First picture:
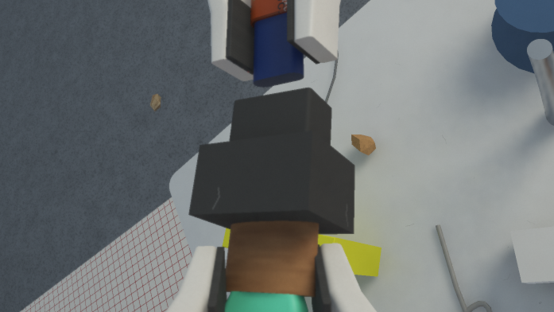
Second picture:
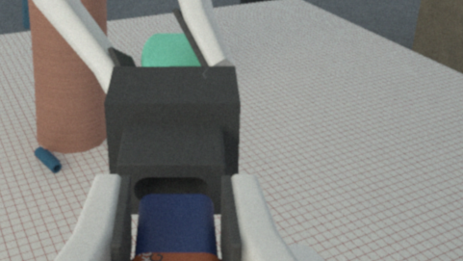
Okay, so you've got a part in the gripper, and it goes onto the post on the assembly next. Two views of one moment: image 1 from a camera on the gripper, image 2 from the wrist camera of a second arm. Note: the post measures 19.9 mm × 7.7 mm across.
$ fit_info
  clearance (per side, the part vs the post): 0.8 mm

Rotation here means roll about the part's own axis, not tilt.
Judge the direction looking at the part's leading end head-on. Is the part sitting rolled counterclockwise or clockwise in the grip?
clockwise

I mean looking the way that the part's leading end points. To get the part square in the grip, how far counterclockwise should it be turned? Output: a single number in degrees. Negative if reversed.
-30.5
